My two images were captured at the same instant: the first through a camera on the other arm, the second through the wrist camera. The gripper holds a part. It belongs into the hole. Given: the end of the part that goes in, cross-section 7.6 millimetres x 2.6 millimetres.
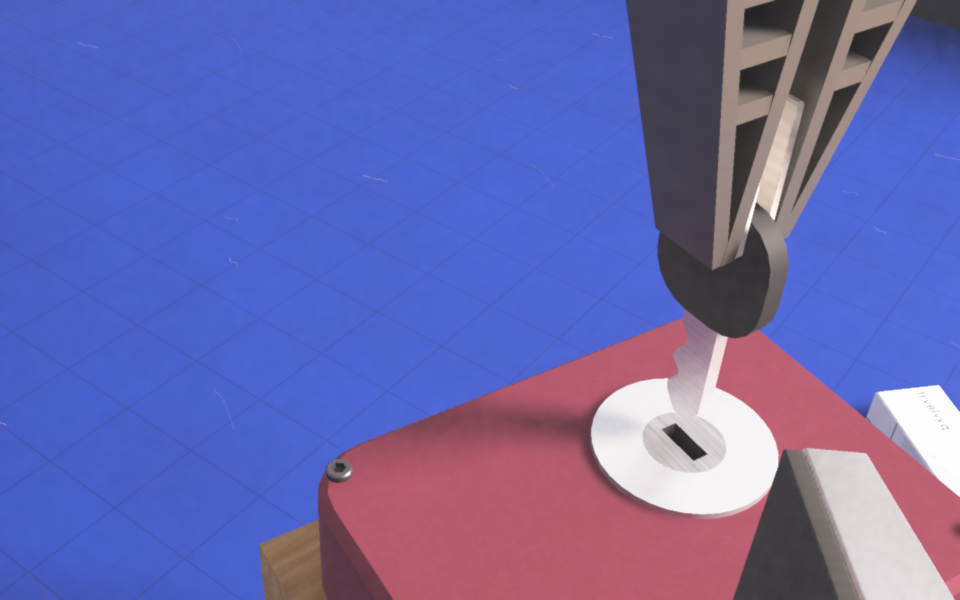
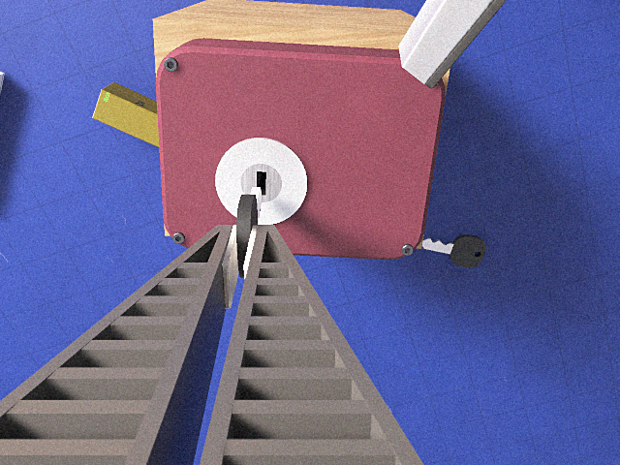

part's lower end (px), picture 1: (683, 411)
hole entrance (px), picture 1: (684, 441)
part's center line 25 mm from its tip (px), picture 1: (712, 289)
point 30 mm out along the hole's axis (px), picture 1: (718, 297)
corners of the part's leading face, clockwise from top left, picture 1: (673, 409), (684, 403), (694, 412), (682, 418)
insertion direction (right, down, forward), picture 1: [-0.06, 0.78, 0.62]
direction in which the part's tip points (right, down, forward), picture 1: [-0.06, 0.78, 0.62]
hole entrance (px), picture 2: (261, 183)
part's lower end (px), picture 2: (257, 194)
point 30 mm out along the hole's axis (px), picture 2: (253, 220)
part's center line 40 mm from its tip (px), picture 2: (244, 250)
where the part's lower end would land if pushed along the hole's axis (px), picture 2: (258, 189)
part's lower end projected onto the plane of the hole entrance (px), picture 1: (679, 431)
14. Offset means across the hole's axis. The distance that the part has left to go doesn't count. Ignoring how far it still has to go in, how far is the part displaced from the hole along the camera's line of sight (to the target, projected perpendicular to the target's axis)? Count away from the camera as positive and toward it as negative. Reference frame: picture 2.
+2.4 mm
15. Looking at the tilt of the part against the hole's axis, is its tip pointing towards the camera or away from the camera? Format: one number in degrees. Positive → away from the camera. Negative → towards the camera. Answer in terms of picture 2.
0
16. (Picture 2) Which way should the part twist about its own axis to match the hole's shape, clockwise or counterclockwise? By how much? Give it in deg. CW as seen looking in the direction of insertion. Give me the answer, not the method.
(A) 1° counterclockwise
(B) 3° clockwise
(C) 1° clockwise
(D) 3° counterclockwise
B
